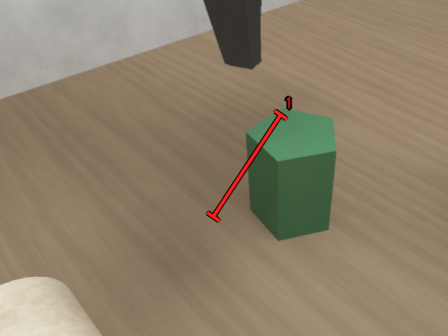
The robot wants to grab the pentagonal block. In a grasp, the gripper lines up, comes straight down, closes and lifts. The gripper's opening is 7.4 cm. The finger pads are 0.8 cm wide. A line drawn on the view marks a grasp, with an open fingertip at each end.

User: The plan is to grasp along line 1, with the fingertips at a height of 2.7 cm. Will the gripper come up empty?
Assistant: Yes
